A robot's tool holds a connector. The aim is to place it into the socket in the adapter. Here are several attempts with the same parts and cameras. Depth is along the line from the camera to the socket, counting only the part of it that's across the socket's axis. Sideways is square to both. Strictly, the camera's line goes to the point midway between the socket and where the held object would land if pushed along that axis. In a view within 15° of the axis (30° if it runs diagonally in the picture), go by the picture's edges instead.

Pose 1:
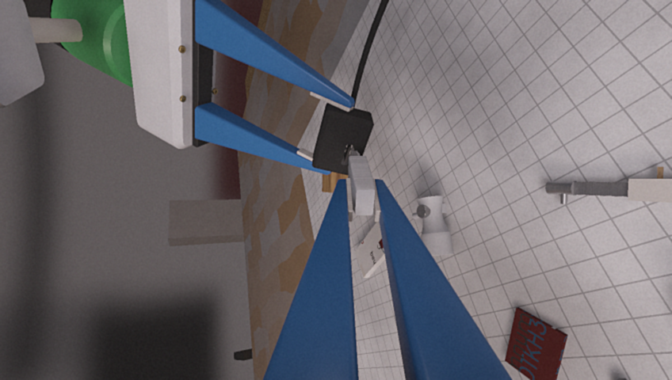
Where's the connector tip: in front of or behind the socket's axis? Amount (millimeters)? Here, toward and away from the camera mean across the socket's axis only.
in front, 1 mm

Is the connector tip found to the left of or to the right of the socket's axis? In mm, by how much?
right, 4 mm

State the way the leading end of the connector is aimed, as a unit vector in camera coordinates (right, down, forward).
[-0.04, -0.52, 0.85]

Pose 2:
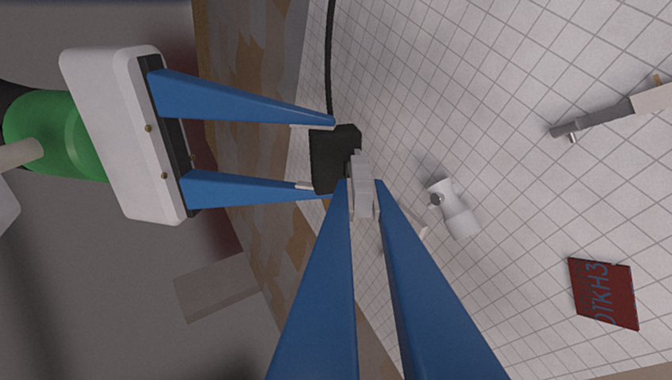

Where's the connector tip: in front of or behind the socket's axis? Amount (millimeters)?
in front, 5 mm

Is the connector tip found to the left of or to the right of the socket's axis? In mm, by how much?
right, 9 mm

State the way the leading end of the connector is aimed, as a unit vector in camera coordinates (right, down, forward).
[0.01, -0.58, 0.81]

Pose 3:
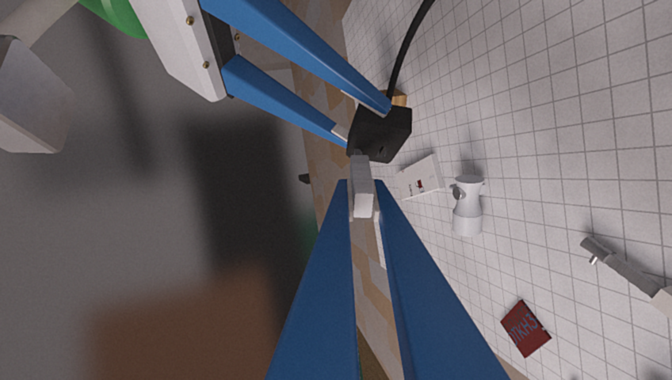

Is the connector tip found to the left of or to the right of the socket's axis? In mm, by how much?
left, 14 mm

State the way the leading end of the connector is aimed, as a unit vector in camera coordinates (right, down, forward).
[0.01, -0.58, 0.81]

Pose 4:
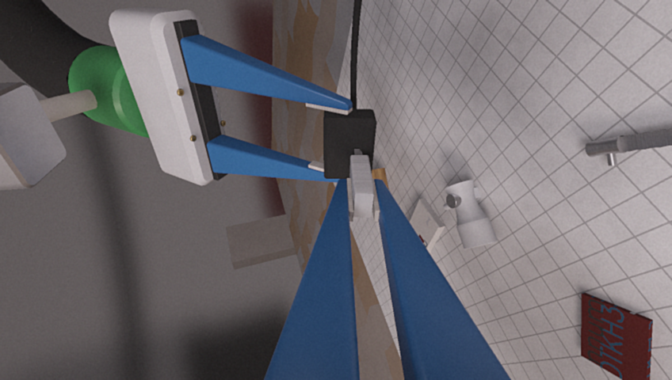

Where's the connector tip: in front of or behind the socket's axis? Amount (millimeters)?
0 mm

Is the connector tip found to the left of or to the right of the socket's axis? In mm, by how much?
0 mm

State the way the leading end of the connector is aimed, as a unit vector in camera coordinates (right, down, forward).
[0.01, -0.58, 0.81]
